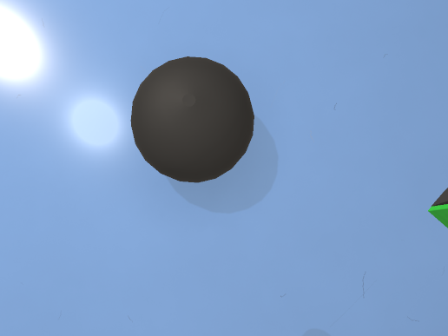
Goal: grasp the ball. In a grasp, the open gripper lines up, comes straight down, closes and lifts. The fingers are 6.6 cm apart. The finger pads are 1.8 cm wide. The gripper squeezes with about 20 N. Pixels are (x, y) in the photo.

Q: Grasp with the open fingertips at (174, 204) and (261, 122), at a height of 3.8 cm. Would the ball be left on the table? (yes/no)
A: yes
